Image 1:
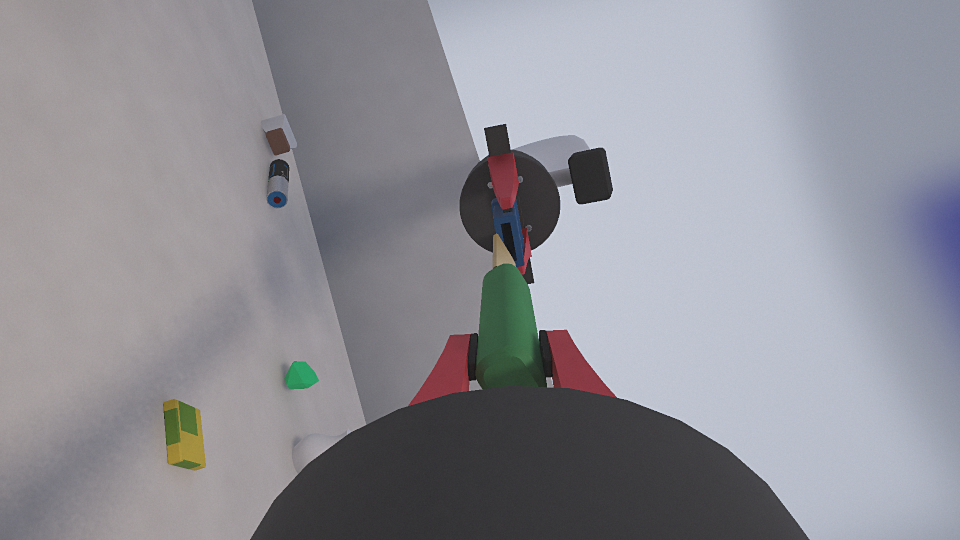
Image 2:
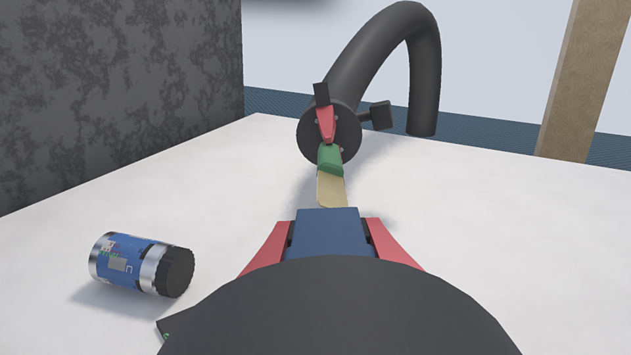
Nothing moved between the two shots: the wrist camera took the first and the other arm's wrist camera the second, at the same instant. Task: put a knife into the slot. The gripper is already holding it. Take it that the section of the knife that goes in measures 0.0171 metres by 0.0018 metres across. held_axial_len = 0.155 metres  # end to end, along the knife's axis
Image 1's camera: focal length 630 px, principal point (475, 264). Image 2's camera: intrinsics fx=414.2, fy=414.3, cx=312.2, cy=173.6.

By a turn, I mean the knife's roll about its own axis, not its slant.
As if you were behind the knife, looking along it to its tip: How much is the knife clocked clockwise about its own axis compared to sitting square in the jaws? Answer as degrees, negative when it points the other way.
-28.2

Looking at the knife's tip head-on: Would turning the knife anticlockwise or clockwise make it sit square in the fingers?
anticlockwise

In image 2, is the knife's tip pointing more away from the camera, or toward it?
toward

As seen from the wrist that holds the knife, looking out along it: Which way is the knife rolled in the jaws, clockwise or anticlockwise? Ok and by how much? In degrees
28.2 deg anticlockwise
